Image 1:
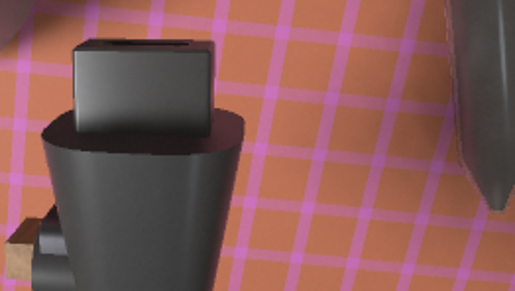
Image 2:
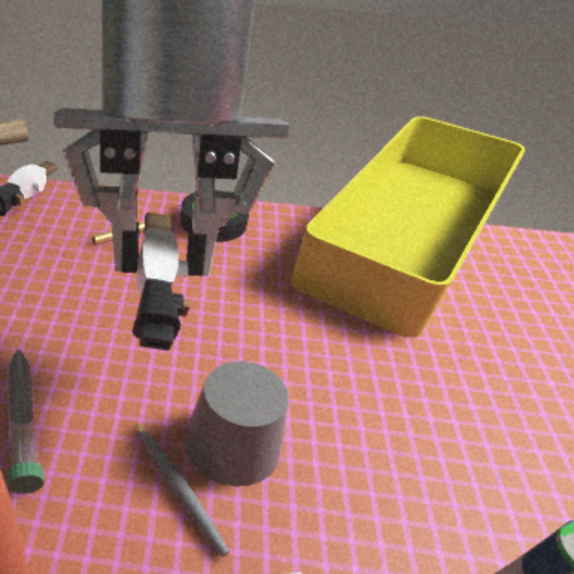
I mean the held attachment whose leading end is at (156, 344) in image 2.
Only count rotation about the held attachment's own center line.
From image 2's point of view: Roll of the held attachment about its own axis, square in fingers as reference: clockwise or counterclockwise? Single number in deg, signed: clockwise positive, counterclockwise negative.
10.6
